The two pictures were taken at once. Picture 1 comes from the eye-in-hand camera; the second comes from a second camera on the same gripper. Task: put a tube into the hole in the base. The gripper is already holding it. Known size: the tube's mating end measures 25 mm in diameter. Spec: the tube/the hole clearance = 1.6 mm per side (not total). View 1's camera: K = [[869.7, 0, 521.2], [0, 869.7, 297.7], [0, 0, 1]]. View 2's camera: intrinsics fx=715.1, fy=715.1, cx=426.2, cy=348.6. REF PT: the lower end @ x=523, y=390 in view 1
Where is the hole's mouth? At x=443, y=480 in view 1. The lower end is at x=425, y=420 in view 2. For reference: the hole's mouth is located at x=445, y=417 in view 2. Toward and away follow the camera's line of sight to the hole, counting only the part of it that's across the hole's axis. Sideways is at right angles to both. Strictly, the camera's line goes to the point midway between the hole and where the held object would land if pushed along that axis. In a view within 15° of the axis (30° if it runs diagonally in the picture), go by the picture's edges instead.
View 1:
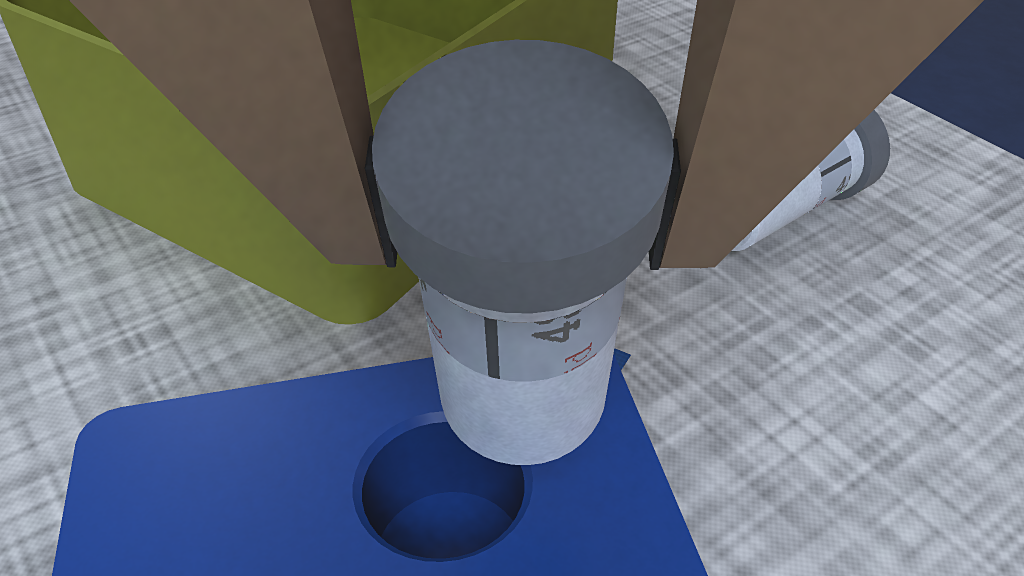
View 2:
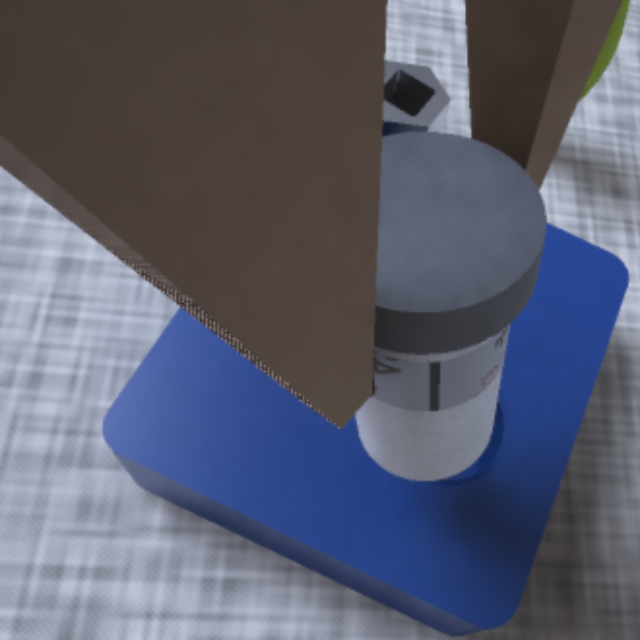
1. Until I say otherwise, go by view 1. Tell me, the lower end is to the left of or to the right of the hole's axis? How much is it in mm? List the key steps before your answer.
Lower end at x=523, y=390, hole at x=443, y=480
Gap along the axis ≈ 25.8 mm
Pushed straight in, it lands at x=521, y=489
Its miss has a component of 78.2 px to the right
Scale that way ≈ 5.8 px/mm
Offset = 78.2 / 5.8 = 13.5 mm
So: 13.5 mm right

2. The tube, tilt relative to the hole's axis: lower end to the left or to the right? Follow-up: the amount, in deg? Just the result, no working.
1 degree right

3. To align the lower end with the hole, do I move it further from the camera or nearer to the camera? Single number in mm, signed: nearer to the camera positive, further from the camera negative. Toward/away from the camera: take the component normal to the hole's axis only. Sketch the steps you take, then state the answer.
View 1: lower end at x=523, y=390, hole at x=443, y=480
View 2: lower end at x=425, y=420, hole at x=445, y=417
Let g be the gap along the axis, d the offset away from view 1's camera, and s the offset to the right in view 1
s ≈ 13.5 mm
In view 1 it looks 12.1 mm out along the axis: 0.58 g + 0.81 d - 0.06 s = 12.1
In view 2 it looks -2.9 mm across the axis (right is positive): 1.0 d - 0.02 s = -2.9
Solving: g = 25.9 mm, d = -2.6 mm
So: -2.6

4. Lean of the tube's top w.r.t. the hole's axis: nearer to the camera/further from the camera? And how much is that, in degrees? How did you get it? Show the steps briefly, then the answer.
If it were straight, the tube would be seen about 41° from end-on
It's seen about 27° from end-on
Its top leans 41 - 27 = 14° nearer to the camera, so its lower end points further from the camera
So: 14 degrees nearer
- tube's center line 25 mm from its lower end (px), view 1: x=523, y=300
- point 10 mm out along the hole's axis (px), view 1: x=439, y=445
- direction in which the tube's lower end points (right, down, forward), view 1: [0.00, 0.55, 0.84]
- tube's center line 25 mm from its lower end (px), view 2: x=424, y=345
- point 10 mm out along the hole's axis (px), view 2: x=455, y=402
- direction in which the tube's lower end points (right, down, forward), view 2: [0.00, 0.55, 0.84]
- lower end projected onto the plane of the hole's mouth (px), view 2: x=403, y=458
